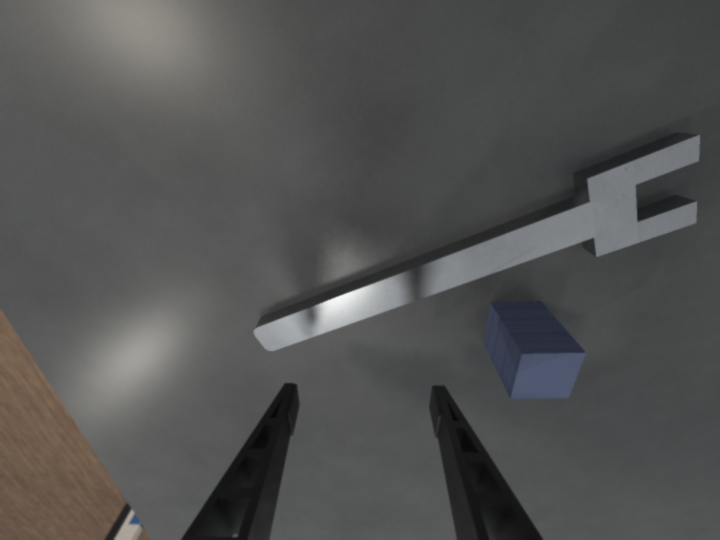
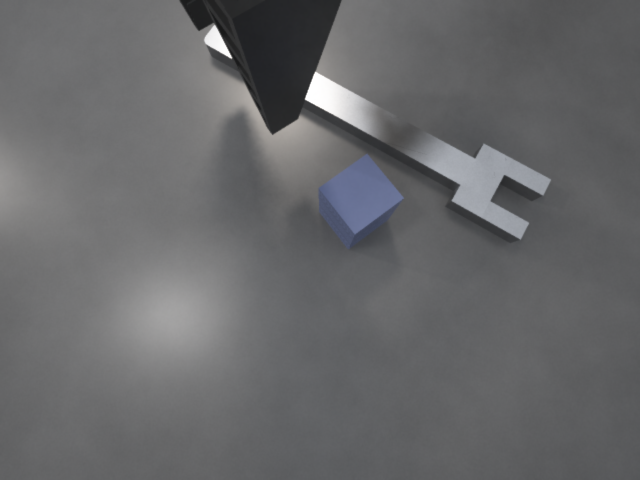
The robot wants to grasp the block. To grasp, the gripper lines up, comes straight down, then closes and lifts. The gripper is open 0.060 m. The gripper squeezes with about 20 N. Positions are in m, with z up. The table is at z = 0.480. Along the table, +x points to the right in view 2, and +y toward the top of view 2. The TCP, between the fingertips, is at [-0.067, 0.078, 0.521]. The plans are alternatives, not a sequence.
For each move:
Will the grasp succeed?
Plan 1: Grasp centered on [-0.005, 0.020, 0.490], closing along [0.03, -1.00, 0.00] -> Yes.
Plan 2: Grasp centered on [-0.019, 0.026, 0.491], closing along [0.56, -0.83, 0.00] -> Yes.
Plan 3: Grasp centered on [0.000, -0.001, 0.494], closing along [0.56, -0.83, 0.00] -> No.
